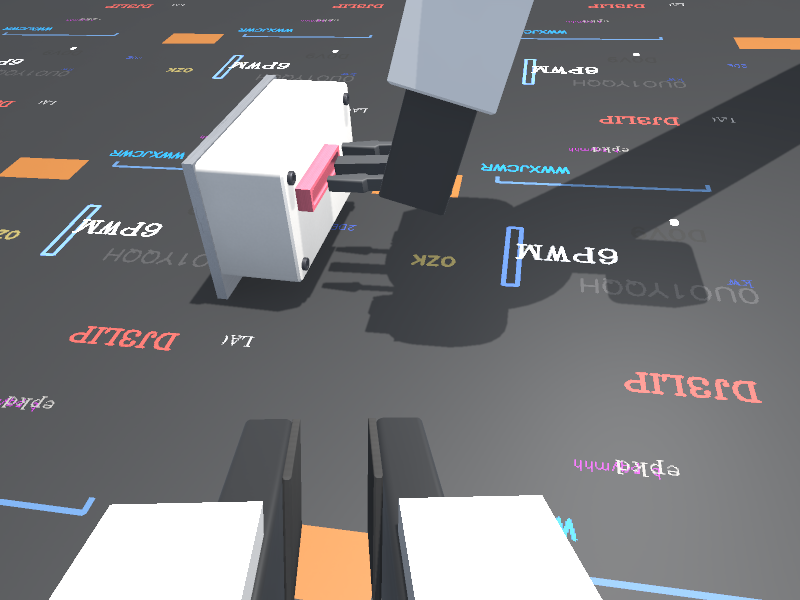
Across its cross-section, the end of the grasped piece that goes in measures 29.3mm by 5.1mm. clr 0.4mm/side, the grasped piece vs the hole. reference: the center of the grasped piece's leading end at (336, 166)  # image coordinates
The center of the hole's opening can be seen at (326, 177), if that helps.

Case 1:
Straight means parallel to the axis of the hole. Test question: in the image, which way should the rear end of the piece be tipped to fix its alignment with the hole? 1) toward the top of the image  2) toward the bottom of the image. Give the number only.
2
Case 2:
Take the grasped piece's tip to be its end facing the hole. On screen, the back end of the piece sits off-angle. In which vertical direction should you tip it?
Down
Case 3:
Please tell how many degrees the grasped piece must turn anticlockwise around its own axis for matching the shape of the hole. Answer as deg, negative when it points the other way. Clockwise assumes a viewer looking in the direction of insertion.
-2
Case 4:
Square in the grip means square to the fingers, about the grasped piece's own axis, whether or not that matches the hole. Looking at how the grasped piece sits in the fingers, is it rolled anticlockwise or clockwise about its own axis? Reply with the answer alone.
anticlockwise
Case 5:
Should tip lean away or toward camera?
away
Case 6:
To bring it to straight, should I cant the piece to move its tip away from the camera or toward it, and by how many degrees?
Tip away from the camera, 2°
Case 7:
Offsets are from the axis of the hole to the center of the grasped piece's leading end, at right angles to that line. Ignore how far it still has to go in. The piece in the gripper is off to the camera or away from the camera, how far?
Away from the camera, 1.8 mm.
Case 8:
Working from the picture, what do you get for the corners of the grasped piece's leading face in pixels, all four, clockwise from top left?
(342, 142), (345, 154), (329, 192), (326, 179)
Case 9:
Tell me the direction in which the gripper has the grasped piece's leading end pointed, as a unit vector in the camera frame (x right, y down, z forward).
[-0.98, -0.02, 0.18]
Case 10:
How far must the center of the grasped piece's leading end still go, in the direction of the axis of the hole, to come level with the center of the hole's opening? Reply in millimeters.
2.8 mm
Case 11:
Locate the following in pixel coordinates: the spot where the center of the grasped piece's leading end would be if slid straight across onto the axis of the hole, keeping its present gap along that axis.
(334, 177)
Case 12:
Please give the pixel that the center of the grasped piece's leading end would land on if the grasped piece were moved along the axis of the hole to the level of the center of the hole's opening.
(328, 165)
